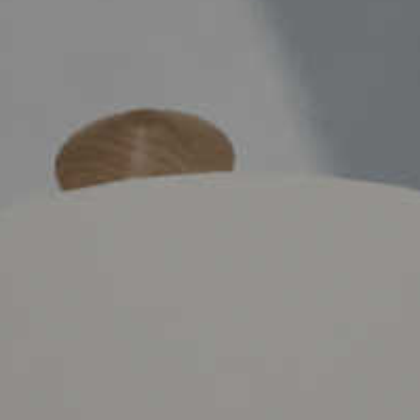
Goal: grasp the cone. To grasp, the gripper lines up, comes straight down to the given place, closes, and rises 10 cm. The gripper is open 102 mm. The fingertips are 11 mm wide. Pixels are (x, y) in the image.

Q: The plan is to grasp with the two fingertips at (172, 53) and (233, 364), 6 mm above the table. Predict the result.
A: It slips out of the fingers as they lift.
